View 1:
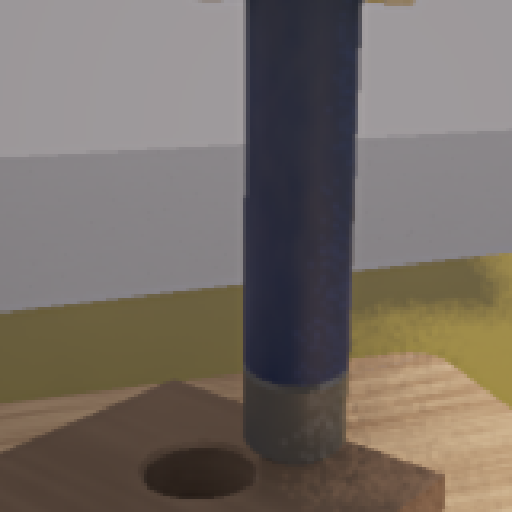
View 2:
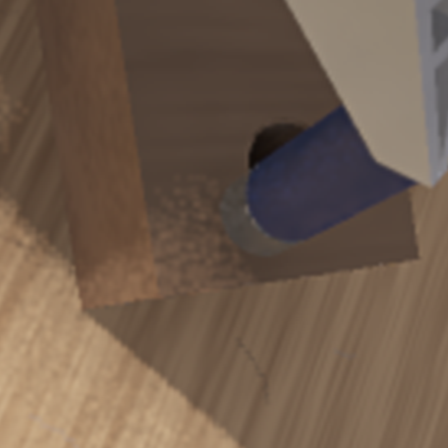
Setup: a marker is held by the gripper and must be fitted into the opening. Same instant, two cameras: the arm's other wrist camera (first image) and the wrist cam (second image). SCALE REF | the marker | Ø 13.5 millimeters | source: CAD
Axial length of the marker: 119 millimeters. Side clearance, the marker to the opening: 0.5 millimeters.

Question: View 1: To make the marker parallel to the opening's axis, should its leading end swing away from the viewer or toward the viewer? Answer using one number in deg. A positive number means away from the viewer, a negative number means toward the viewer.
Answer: -8
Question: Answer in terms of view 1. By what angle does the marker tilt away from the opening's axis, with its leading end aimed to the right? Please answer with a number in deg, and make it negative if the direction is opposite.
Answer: +1
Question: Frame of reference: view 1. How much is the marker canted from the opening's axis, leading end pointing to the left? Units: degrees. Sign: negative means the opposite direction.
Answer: -1
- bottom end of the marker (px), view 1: (294, 439)
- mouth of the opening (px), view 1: (200, 468)
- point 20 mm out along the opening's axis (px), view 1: (201, 321)
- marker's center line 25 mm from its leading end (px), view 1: (298, 264)
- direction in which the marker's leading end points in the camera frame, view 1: [-0.03, 0.96, 0.29]
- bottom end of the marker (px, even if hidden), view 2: (260, 215)
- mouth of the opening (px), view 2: (290, 164)
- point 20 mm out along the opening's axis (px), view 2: (354, 143)
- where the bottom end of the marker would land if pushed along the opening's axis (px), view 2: (249, 218)
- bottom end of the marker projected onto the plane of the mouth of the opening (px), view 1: (294, 465)
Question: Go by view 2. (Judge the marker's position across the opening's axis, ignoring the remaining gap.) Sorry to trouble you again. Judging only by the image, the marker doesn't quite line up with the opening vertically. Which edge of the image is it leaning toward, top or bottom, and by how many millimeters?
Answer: Bottom, 6.6 mm
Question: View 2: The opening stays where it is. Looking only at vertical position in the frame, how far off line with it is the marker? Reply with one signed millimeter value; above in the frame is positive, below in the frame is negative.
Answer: -6.6 mm
